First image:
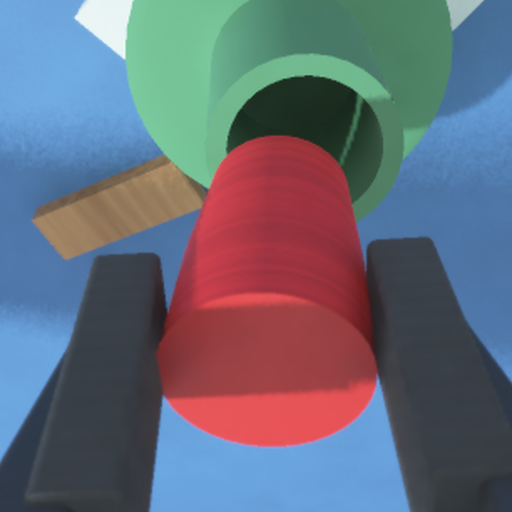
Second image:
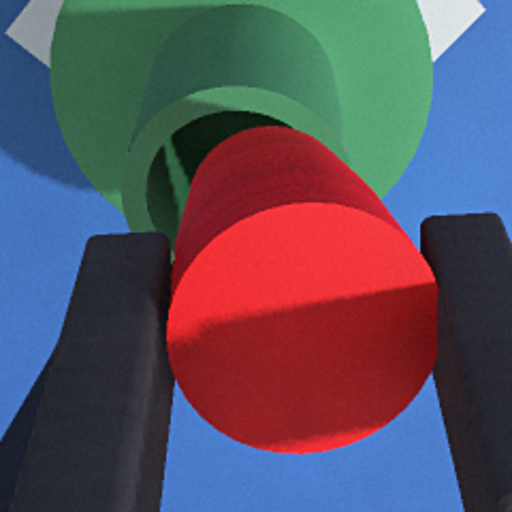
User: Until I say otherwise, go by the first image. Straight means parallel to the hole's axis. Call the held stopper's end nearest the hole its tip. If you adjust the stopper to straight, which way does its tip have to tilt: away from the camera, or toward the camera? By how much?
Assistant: Away from the camera, 7 degrees

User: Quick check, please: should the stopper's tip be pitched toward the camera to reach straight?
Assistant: No

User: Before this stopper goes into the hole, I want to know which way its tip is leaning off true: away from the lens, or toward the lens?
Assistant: Toward the lens

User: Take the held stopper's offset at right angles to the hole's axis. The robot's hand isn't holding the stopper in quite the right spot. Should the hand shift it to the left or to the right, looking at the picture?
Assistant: It should shift it to the right.

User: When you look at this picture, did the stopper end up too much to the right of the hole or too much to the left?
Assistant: left

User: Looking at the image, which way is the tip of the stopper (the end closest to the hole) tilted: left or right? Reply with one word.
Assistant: right

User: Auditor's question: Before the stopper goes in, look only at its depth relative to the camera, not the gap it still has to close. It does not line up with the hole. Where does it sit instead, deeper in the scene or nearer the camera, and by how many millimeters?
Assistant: Deeper in the scene, 2.4 mm

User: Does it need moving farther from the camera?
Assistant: No.

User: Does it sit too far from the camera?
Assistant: Yes.
